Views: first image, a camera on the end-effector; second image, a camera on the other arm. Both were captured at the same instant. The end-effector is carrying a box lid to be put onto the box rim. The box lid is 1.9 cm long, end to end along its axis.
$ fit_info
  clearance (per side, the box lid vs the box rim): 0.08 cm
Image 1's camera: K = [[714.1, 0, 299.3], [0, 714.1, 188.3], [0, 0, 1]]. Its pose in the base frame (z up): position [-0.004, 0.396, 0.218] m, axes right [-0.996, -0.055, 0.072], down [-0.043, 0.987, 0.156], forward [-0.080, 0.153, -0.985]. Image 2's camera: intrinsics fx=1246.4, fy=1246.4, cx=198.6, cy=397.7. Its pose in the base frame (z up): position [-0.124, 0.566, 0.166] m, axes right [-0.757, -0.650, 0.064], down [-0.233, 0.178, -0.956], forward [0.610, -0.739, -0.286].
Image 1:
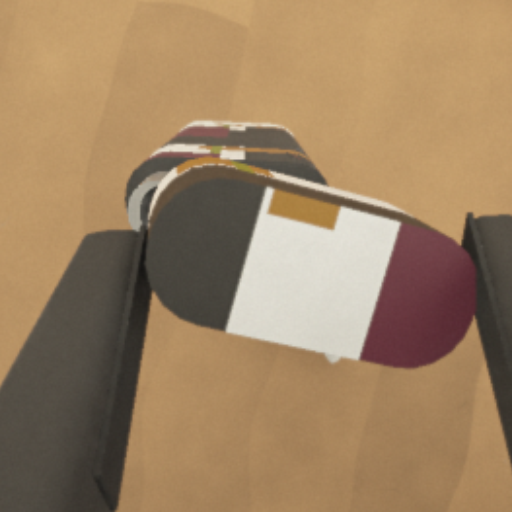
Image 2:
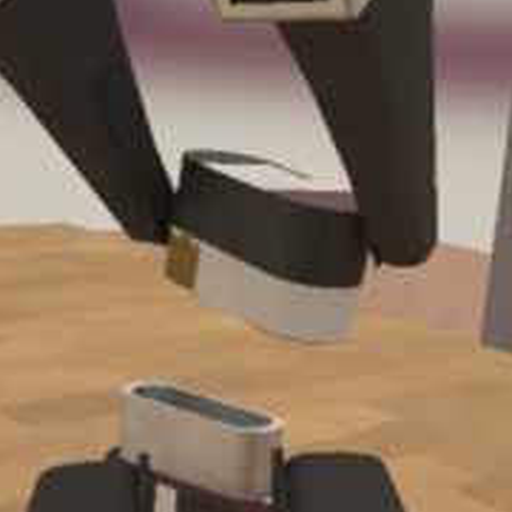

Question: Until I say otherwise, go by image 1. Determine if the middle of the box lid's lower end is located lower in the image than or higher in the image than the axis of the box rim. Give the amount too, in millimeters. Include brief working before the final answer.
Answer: Leading end at (288, 237), box rim at (227, 214)
Gap along the axis ≈ 18.4 mm
Pushed straight on, it lands at (282, 211)
Its miss has a component of 2.5 px up in the image
Scale that way ≈ 6.25 px/mm
Offset = 2.5 / 6.25 = 0.4 mm
Final answer: higher, 0.4 mm

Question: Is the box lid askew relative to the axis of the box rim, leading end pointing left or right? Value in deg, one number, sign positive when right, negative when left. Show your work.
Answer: Leading end at (288, 237)
10 mm back along its center line: (303, 256)
If it were straight, that would be at (293, 256)
The difference has a component of 10.0 px right
At about 8.42 px/mm, that's 10.0 / 8.42 = 1.2 mm
Its tail end leans asin(1.2 / 10) = 7° that way, so its leading end points left
Final answer: -7

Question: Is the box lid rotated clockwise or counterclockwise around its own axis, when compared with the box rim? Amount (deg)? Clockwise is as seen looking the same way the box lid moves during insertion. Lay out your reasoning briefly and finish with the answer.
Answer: Across its leading end, its midline runs from (272, 293) to (305, 180)
Matched to the box rim, that would run from (285, 295) to (291, 178)
So it's rolled about 13° clockwise
Final answer: clockwise, 13°

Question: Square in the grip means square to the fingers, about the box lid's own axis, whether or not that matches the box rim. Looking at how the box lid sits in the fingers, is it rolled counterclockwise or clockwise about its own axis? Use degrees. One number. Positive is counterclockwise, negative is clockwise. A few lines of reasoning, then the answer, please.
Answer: Across its leading end, its midline runs from (272, 293) to (305, 180)
Square in the fingers, that would run from (291, 294) to (286, 178)
So it's rolled about 19° clockwise
Final answer: -19

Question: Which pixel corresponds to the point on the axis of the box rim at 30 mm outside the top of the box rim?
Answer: (220, 264)

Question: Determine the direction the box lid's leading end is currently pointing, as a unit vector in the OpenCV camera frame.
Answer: [-0.19, -0.16, 0.97]

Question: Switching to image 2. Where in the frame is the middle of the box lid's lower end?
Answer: (254, 302)

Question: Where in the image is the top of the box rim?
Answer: (200, 405)

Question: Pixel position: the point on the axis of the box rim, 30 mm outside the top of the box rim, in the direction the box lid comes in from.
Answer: (213, 219)

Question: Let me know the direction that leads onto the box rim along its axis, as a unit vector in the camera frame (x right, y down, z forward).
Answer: [-0.06, 0.96, 0.29]

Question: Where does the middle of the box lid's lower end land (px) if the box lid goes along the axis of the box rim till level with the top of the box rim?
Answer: (245, 417)

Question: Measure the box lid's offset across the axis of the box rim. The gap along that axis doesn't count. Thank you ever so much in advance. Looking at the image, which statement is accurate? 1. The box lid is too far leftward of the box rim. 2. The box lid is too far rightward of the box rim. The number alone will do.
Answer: 2

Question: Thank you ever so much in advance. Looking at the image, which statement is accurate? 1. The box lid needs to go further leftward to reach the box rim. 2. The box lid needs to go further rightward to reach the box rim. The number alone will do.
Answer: 1
